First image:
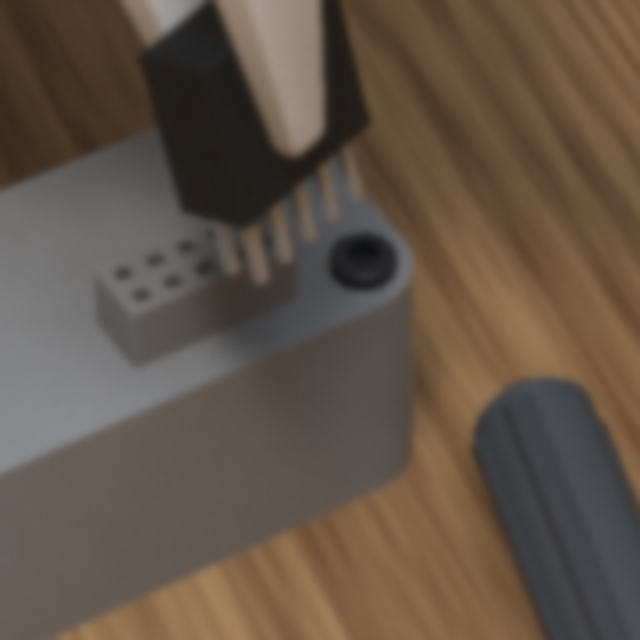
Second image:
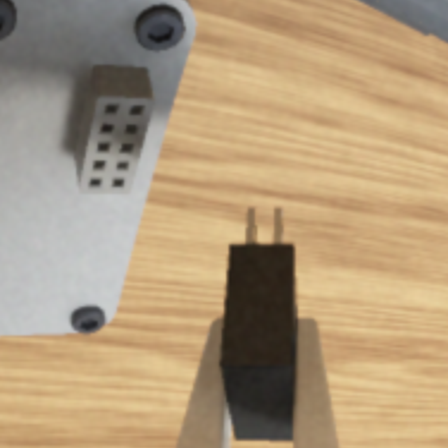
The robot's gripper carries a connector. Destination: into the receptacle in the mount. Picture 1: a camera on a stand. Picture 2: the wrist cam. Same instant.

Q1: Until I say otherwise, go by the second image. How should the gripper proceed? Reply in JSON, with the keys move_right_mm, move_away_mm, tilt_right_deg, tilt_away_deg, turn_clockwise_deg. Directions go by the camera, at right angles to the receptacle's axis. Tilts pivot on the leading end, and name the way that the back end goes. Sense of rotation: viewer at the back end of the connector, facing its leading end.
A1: {"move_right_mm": -17.5, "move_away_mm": -7.1, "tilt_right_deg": 16, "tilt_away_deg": 2, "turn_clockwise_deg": 21}
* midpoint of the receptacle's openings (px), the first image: [195, 256]
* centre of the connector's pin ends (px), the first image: [294, 234]
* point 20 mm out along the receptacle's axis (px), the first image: [189, 106]
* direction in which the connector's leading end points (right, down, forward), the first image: [0.18, 0.84, 0.52]
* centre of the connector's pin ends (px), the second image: [268, 244]
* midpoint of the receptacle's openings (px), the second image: [115, 148]
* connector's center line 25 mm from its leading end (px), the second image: [260, 406]
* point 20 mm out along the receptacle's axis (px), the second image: [133, 253]
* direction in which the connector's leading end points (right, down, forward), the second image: [0.00, -0.87, 0.50]
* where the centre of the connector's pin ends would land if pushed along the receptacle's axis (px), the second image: [239, 151]
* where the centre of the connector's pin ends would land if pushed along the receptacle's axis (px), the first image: [297, 372]
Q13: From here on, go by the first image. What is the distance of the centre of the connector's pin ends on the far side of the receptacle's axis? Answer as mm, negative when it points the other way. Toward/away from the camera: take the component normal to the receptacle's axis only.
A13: -16.3
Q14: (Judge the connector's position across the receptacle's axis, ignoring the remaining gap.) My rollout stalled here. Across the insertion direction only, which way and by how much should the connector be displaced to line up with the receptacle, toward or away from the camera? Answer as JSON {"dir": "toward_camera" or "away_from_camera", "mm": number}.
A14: {"dir": "away_from_camera", "mm": 16.3}
